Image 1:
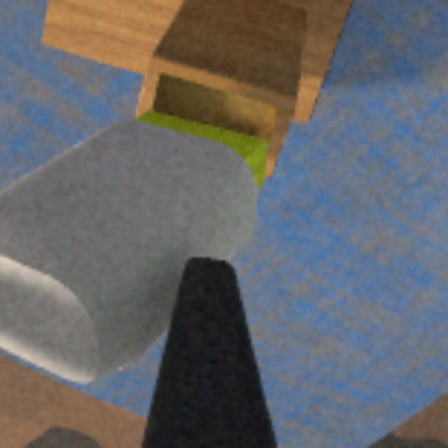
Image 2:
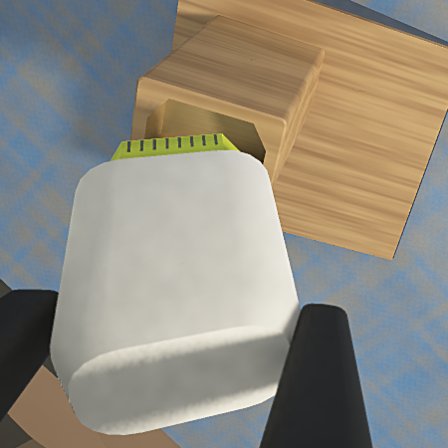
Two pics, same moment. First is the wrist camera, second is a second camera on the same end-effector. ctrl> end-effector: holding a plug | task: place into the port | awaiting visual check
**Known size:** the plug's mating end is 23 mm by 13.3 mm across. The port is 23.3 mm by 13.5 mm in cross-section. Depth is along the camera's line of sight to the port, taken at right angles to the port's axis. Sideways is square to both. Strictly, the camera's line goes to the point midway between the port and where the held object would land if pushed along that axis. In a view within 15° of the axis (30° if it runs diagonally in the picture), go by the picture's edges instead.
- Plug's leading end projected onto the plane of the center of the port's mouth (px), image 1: (216, 123)
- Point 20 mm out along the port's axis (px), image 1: (193, 179)
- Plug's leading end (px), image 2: (178, 167)
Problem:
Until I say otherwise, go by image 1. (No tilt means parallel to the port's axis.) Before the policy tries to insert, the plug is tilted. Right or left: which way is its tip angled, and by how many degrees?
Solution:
Right, 21 degrees
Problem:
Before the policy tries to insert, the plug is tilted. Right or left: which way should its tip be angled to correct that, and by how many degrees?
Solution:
Left, 21 degrees
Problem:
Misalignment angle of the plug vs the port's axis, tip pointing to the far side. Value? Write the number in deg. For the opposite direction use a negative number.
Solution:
0
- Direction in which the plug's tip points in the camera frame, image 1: [0.29, -0.34, 0.90]
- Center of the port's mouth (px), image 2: (206, 140)
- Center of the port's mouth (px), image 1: (211, 120)
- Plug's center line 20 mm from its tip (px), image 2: (181, 235)
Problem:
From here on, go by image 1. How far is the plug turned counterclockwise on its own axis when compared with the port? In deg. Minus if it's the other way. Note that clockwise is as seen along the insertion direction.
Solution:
14
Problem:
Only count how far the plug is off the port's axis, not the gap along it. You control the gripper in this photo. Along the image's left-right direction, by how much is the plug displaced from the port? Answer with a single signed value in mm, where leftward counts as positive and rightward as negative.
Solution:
-1.1 mm
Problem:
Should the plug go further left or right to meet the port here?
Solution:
left
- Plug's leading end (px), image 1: (205, 158)
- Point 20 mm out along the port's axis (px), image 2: (169, 189)
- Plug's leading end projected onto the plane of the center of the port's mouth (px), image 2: (201, 138)
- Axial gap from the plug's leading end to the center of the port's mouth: 12.8 mm
